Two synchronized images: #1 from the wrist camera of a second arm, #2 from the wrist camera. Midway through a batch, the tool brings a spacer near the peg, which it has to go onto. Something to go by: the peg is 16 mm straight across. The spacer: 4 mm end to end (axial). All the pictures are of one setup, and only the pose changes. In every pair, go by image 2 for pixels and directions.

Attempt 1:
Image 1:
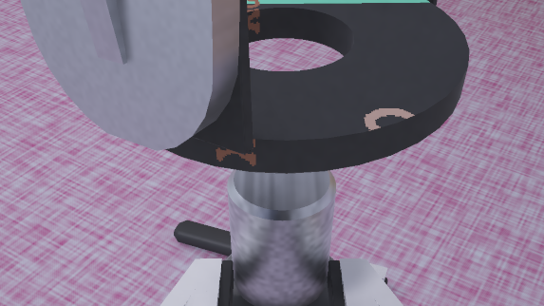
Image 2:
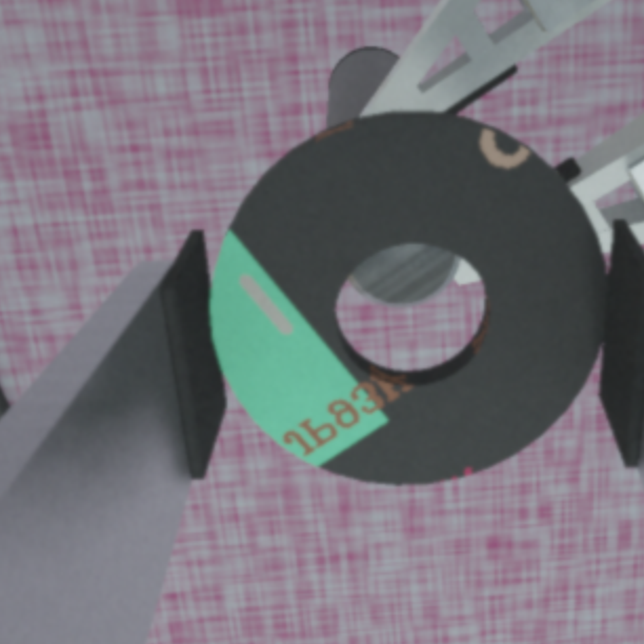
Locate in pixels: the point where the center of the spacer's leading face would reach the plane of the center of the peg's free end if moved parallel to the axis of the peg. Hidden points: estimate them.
[401, 253]

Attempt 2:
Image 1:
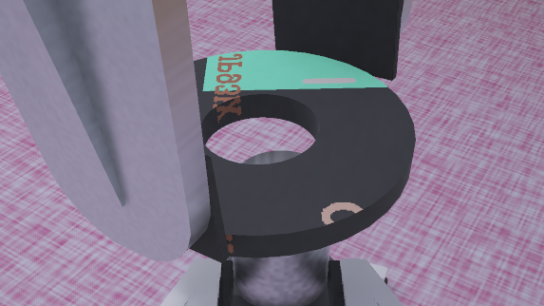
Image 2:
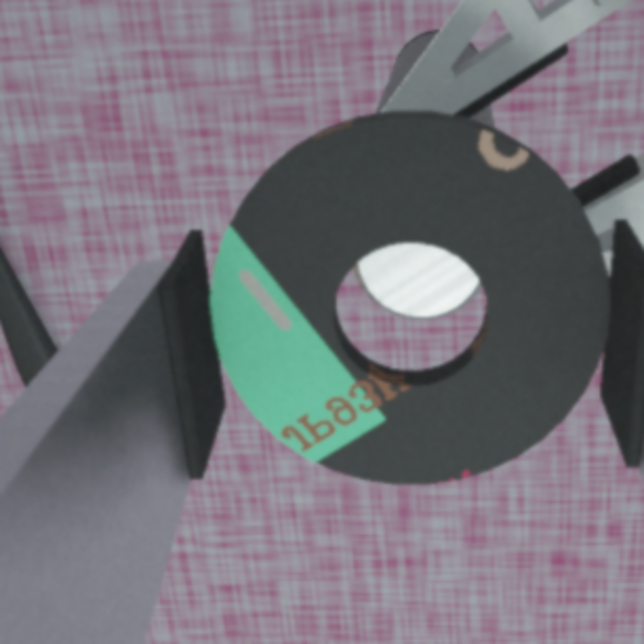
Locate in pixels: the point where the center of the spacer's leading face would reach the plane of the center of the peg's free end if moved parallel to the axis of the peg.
[412, 294]

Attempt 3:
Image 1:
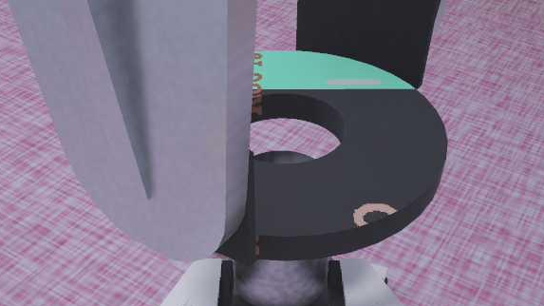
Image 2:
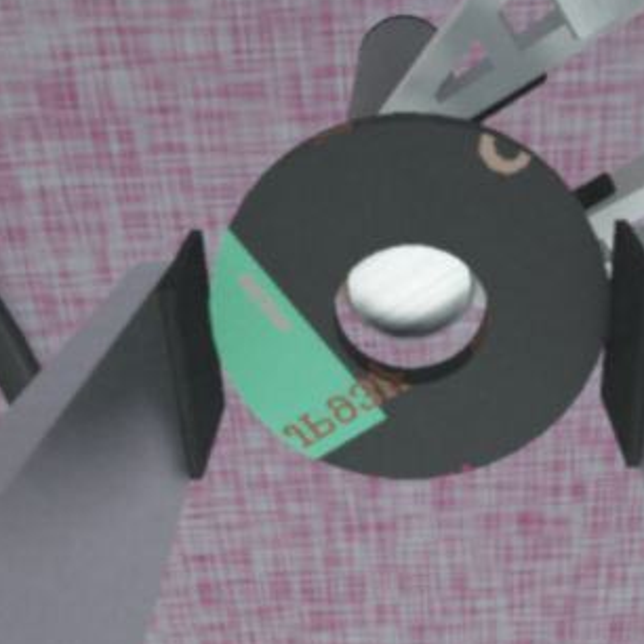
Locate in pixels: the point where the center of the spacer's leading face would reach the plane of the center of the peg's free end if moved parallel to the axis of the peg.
[410, 284]

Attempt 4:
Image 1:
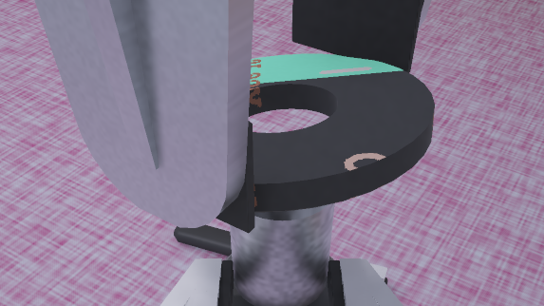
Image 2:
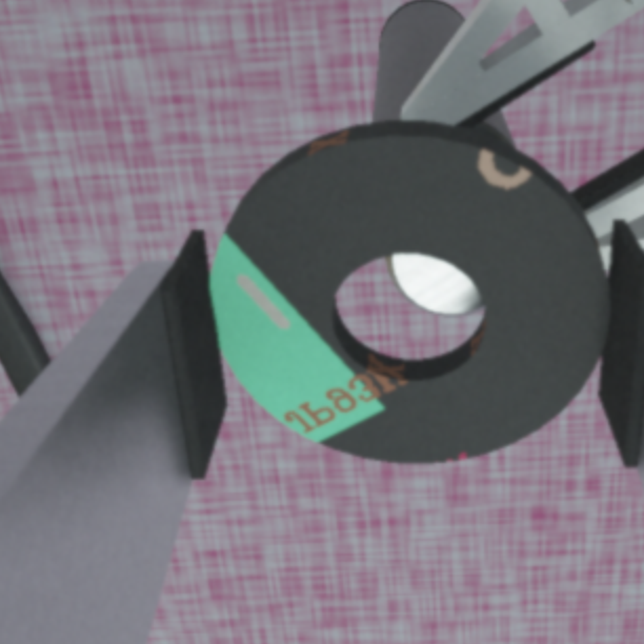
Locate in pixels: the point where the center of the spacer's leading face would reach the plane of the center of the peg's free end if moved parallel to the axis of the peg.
[410, 286]
